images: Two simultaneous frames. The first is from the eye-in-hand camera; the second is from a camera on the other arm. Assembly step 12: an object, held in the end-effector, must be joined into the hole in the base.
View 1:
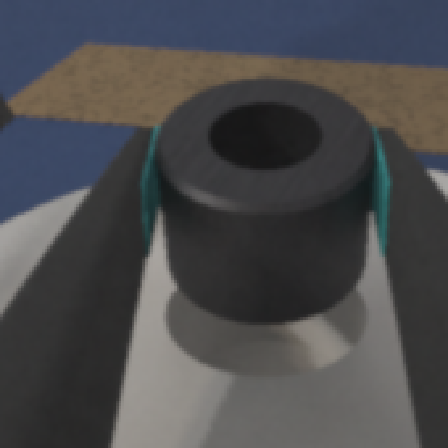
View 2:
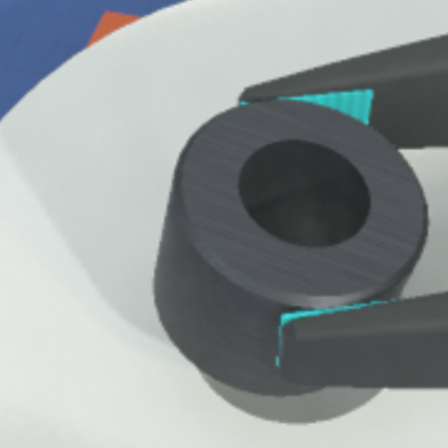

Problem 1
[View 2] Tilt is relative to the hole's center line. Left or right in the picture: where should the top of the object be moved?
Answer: Left
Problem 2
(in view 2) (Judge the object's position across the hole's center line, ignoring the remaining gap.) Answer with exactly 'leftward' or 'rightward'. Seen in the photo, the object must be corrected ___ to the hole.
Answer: rightward
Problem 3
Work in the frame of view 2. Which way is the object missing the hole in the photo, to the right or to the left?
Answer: It's missing it to the left.
